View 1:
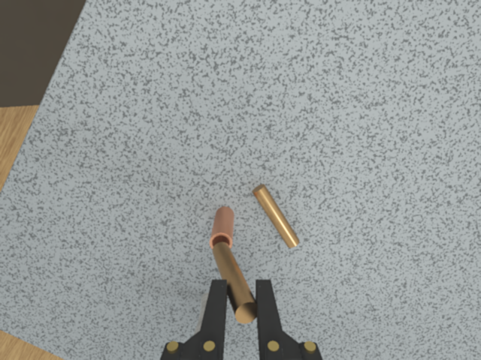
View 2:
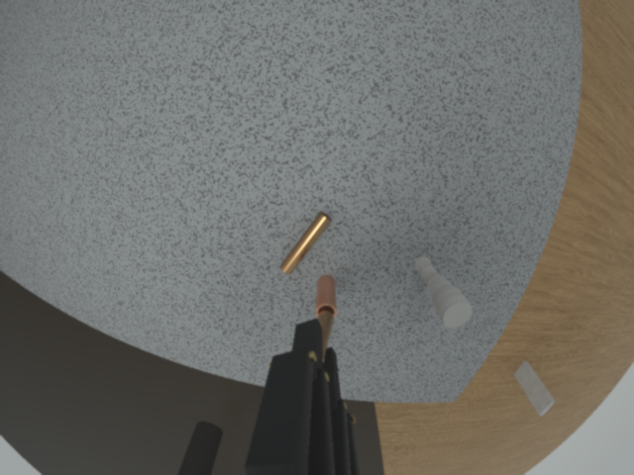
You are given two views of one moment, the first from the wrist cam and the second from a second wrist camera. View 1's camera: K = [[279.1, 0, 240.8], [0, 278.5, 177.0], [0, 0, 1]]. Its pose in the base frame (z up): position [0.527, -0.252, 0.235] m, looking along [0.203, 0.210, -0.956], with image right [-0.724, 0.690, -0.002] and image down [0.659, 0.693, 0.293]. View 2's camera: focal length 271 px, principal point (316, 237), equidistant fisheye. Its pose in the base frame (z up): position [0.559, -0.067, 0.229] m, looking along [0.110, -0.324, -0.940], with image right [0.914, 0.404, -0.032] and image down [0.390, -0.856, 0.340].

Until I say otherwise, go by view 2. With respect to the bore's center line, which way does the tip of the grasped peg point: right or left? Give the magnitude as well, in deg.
Right, 7°
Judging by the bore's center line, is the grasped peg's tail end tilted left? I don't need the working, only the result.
Yes
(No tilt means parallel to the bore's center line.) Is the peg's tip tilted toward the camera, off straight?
No.
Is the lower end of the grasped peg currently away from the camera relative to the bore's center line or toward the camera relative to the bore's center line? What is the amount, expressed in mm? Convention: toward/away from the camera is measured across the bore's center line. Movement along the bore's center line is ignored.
Toward, 0.8 mm
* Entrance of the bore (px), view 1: (220, 243)
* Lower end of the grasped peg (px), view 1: (221, 250)
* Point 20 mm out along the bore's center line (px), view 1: (218, 258)
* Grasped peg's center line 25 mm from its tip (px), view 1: (229, 270)
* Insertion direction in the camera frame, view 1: [0.00, -0.29, 0.96]
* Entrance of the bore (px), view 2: (326, 312)
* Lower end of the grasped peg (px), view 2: (326, 318)
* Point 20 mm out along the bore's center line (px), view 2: (325, 328)
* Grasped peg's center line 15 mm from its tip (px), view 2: (323, 326)
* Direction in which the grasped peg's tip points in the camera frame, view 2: [0.15, -0.09, 0.98]
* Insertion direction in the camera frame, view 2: [0.03, -0.34, 0.94]
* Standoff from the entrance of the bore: 8.6 mm
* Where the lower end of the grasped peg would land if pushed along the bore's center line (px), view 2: (326, 312)
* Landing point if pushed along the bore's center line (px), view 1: (221, 243)
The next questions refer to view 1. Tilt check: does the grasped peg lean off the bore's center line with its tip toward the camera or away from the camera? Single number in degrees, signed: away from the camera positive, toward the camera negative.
+3
